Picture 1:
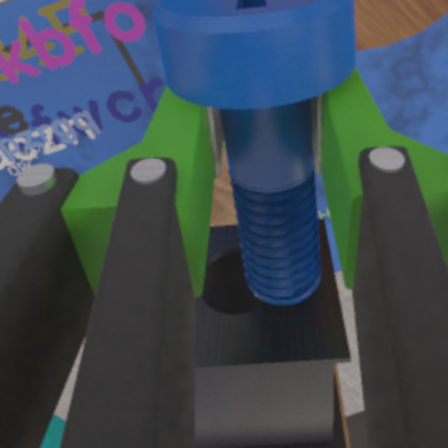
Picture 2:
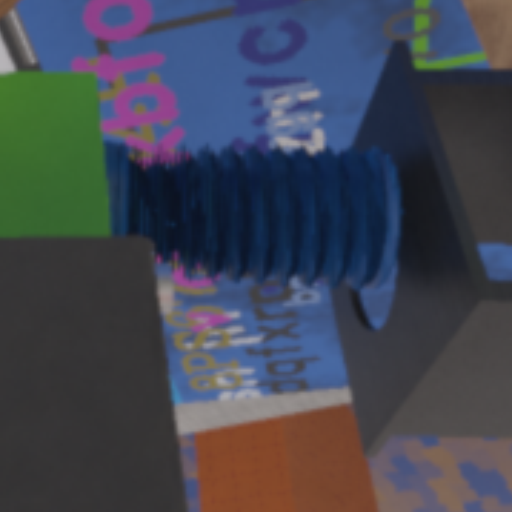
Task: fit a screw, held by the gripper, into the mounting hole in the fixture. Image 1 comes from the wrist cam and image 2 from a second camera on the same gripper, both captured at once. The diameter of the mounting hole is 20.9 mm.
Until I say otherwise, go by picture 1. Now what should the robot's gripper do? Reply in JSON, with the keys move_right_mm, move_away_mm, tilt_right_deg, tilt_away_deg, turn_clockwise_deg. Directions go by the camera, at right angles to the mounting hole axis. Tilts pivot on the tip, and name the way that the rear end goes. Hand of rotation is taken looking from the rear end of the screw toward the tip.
{"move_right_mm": -12.3, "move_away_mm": 2.5, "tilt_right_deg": 2, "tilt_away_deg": -3, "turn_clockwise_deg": 0}
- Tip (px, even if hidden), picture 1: (283, 274)
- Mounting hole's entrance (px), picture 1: (237, 278)
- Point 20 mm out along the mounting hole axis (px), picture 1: (229, 223)
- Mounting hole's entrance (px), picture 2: (369, 260)
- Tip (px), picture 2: (379, 219)
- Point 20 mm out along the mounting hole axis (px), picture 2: (232, 258)
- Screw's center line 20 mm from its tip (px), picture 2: (229, 213)
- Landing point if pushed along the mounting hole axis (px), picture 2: (397, 219)
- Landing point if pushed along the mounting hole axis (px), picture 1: (284, 280)
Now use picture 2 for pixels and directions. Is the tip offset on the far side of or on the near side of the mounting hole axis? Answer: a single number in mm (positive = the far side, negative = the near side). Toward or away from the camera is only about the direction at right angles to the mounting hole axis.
-11.0
